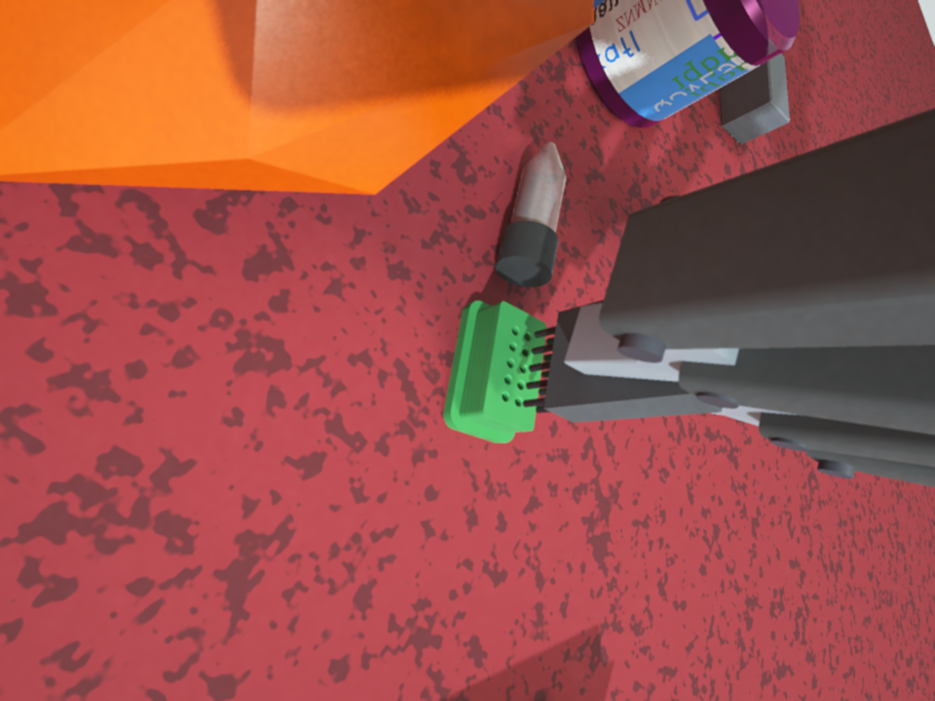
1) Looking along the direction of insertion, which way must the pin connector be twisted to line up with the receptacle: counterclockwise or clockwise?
counterclockwise
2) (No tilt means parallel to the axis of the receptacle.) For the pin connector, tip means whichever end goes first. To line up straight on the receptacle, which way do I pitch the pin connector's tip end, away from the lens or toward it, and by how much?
Away from the lens, 2°
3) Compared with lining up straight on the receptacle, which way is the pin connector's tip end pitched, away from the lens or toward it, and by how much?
Toward the lens, 2°
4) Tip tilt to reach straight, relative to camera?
2° away from the camera.
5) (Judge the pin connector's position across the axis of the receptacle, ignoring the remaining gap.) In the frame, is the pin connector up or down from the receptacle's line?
It's down from the line in the frame.
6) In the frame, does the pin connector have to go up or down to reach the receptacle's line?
It has to go up in the frame.
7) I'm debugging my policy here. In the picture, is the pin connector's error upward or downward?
Downward
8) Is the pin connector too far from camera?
No
